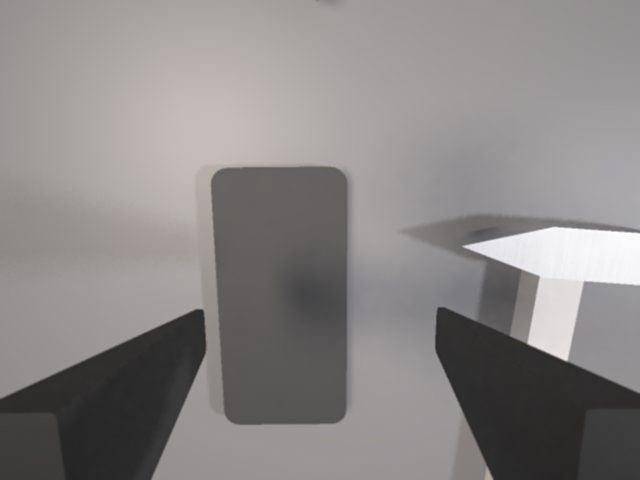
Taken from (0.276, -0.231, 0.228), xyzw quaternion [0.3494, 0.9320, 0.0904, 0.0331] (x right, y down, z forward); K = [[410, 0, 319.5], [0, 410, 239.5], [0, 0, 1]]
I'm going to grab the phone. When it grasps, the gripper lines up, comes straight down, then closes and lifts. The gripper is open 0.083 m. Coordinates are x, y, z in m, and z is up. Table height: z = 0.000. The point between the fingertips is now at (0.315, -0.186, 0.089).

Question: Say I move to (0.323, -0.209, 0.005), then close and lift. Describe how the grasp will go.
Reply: It's held firmly, and lifts cleanly.
